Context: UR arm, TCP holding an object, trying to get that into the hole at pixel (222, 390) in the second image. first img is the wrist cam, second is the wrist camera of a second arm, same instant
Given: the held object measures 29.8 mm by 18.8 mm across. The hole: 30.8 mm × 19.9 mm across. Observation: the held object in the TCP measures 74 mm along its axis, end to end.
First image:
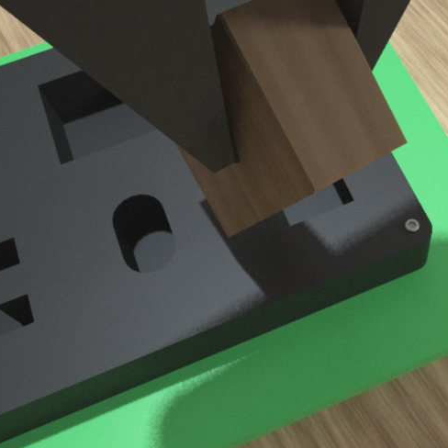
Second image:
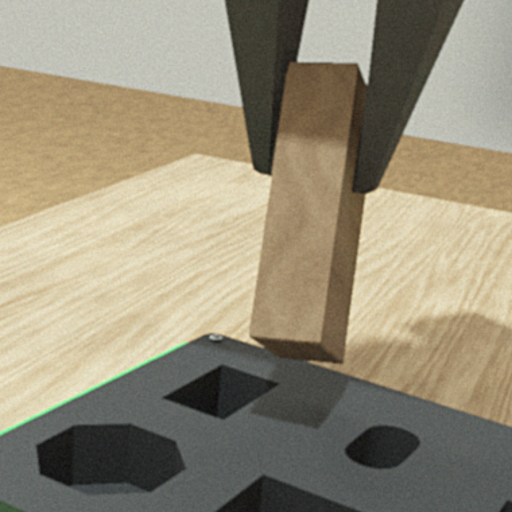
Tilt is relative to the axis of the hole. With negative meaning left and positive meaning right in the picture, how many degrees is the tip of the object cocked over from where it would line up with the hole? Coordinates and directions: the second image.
-2°
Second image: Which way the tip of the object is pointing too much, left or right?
It points too much to the left.
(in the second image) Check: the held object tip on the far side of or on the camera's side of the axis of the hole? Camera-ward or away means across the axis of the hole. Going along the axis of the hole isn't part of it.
camera's side
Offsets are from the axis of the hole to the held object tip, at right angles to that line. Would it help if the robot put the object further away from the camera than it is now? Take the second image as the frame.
Yes
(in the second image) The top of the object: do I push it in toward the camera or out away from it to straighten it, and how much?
In toward the camera, 31 degrees
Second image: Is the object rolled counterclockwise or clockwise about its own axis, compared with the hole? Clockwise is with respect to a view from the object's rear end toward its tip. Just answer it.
counterclockwise
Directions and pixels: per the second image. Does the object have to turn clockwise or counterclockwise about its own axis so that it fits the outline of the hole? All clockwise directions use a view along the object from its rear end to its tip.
clockwise
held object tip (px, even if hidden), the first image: [230, 171]
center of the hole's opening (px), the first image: [302, 171]
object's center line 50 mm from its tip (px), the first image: [278, 122]
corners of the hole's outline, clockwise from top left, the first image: [253, 144], [313, 121], [354, 200], [290, 225]
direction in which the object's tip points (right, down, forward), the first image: [-0.35, 0.03, 0.94]
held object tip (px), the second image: [297, 351]
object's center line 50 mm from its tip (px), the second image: [322, 171]
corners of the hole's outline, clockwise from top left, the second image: [160, 397], [221, 364], [280, 383], [223, 420]
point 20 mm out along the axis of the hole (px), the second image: [229, 323]
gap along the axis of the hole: 17 mm
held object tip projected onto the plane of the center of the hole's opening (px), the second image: [290, 408]
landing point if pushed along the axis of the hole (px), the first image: [242, 204]
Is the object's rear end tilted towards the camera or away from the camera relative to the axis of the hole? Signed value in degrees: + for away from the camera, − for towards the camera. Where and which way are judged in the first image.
-27
